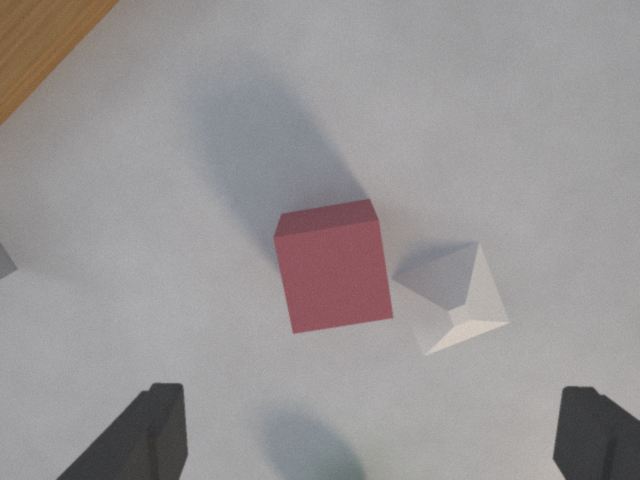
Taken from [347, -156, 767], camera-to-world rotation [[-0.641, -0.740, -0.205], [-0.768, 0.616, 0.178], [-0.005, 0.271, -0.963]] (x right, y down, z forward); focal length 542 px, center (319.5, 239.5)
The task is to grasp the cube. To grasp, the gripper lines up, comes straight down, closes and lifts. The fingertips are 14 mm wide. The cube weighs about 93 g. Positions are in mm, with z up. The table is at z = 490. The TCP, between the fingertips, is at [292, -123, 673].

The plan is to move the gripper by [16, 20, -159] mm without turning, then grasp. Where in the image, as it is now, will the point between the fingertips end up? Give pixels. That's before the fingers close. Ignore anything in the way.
[289, 225]

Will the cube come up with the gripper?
No.
